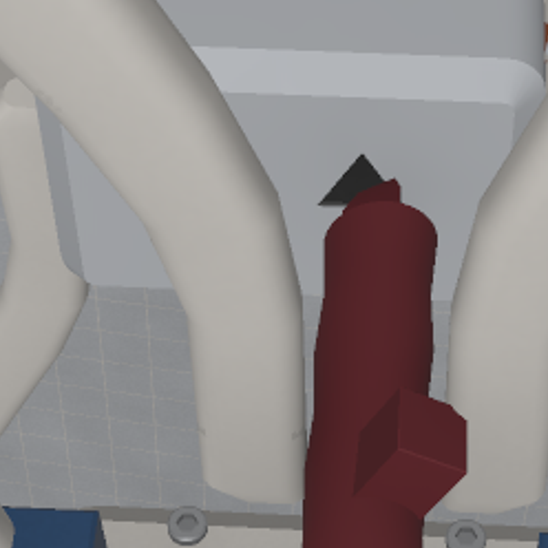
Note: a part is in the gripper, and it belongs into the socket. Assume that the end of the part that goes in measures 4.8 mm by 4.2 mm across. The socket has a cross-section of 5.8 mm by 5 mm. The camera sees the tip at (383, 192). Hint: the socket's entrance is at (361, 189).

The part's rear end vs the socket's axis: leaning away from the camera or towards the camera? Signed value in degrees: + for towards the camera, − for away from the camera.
0
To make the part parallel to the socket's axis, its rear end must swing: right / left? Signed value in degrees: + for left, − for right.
0
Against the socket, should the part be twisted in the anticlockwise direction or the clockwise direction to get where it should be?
anticlockwise
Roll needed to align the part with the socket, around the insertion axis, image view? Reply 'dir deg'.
ccw 27
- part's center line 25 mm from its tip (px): (365, 480)
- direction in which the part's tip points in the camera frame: [0.06, -0.75, 0.66]
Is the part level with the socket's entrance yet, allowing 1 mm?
yes
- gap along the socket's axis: 0 mm
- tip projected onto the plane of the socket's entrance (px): (383, 191)
